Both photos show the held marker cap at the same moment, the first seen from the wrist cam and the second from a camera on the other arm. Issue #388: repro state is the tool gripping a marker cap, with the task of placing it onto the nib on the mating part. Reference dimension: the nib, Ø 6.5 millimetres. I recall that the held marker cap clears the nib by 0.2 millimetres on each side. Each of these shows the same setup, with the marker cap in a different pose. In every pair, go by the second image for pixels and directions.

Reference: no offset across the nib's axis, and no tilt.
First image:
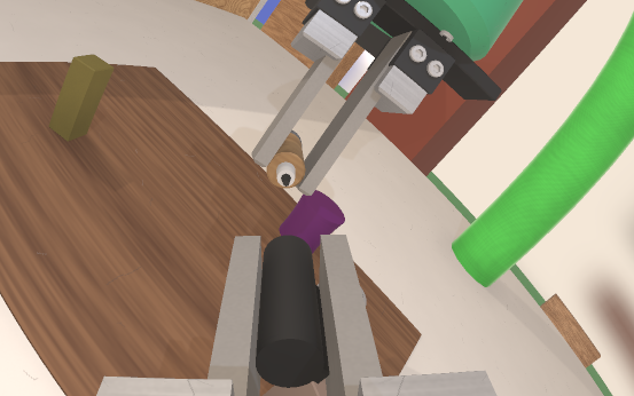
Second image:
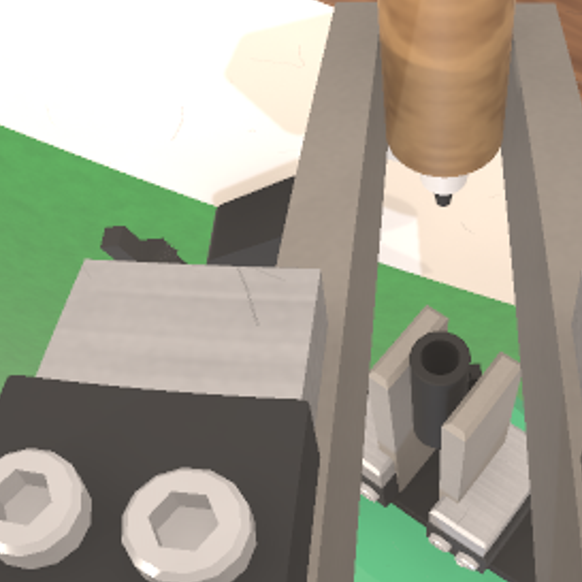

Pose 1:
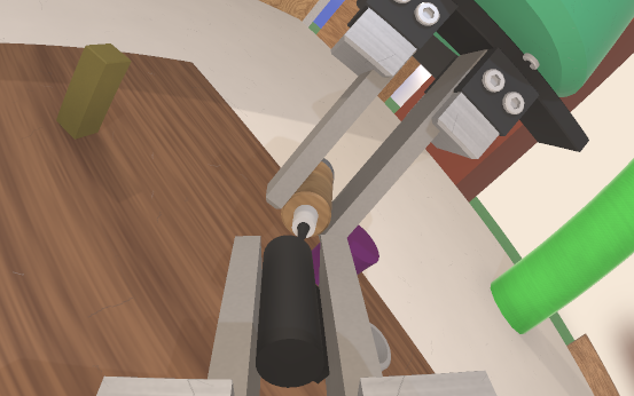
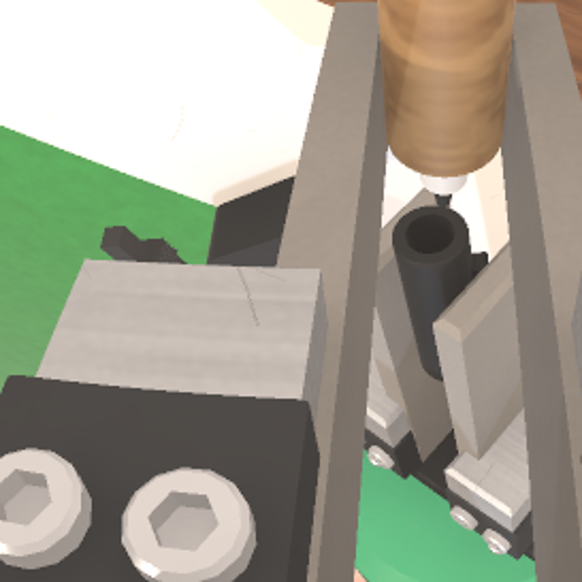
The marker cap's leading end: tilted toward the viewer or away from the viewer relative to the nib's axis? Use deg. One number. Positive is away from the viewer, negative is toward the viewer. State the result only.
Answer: +4
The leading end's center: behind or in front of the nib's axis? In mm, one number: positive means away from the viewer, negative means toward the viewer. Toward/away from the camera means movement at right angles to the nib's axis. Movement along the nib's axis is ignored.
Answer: +1.5
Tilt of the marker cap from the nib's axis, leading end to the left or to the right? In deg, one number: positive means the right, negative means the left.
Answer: -6
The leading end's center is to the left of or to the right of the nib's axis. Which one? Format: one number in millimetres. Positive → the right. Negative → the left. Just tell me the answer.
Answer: -1.7
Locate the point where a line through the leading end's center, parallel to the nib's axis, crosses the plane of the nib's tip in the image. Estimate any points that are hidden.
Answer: (429, 191)
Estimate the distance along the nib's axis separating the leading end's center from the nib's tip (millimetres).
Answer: 9.7

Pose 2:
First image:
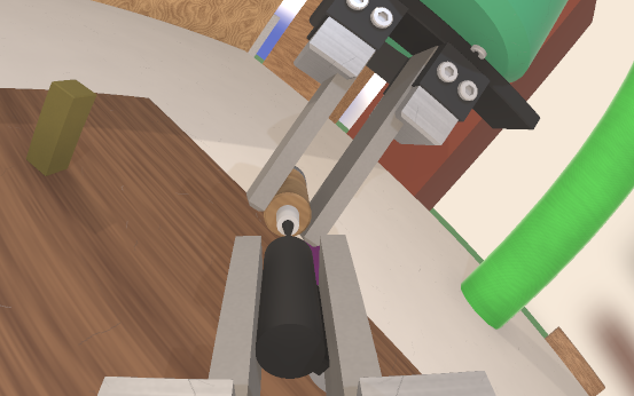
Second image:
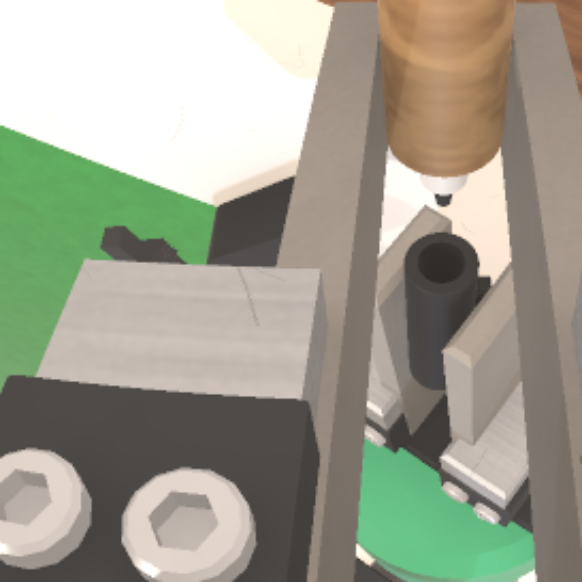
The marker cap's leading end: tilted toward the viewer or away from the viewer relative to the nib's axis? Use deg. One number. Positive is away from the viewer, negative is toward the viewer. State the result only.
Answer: 0
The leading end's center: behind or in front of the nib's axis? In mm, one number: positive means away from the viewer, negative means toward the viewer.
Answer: +0.1
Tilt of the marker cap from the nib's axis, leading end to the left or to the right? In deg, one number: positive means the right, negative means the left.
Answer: 0
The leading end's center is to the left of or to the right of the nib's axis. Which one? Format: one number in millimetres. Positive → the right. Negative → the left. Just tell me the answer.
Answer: -0.1
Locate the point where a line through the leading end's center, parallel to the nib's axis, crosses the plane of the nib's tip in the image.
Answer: (442, 200)
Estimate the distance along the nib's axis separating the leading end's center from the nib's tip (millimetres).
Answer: 14.9
